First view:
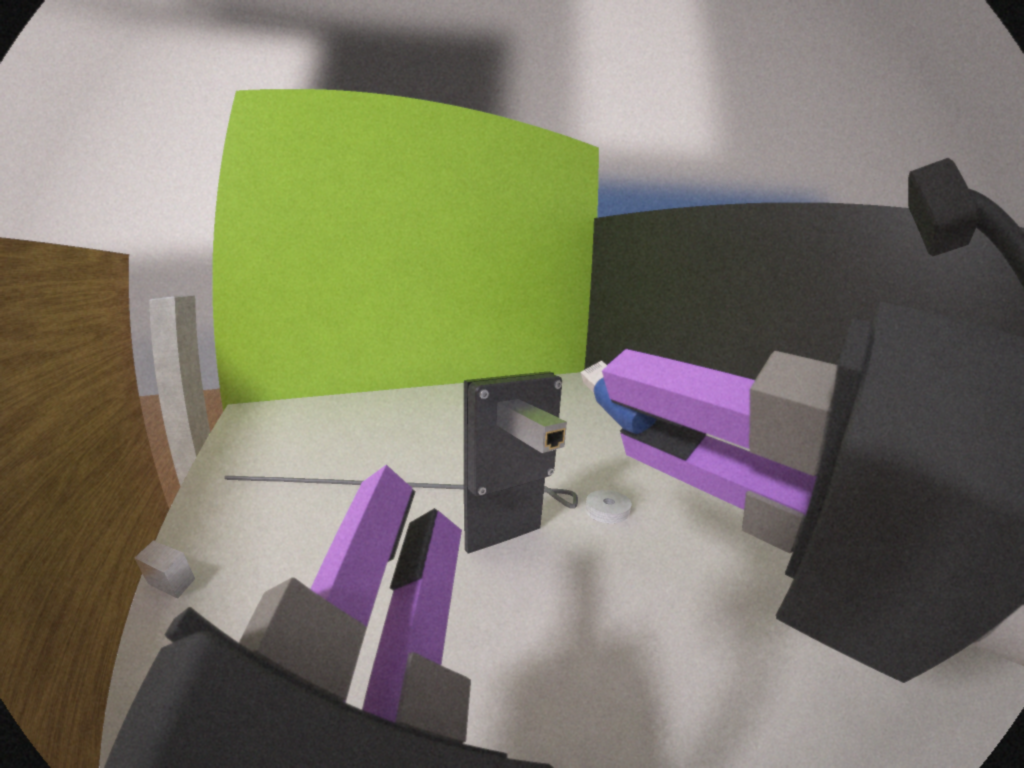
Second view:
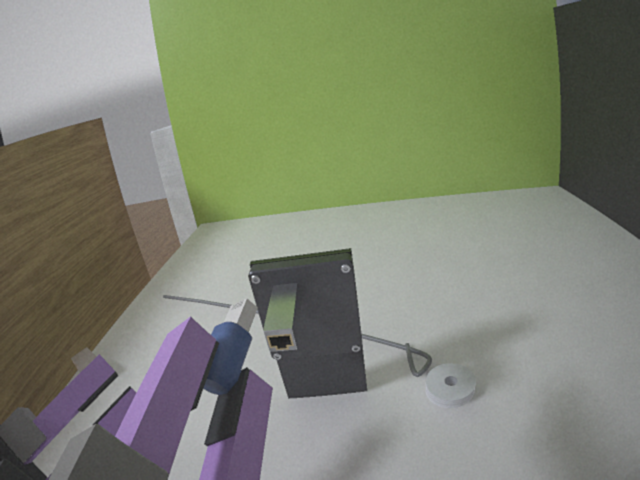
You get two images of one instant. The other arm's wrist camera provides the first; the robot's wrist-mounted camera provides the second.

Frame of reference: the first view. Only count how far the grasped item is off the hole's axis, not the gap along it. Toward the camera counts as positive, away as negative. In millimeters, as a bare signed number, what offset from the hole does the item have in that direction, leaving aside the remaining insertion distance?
22.3

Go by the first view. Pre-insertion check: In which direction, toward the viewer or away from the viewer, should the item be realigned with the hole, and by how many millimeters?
Away from the viewer, 22.3 mm

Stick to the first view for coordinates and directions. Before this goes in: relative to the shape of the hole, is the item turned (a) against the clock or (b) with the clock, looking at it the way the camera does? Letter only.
a

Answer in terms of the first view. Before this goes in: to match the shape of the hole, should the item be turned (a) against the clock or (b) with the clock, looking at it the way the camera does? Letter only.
b

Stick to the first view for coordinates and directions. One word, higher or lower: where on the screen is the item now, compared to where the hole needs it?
higher

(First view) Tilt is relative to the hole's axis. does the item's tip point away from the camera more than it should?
yes

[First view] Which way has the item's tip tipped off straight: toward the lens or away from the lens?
Away from the lens, by 5.4°.

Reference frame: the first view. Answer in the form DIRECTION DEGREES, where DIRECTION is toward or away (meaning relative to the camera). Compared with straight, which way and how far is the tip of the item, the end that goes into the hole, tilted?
away 5.4

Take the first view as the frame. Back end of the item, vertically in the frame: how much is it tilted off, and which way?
17.6°, down

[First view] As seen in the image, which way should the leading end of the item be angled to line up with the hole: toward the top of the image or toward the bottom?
bottom

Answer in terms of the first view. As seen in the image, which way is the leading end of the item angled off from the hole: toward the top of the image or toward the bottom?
top
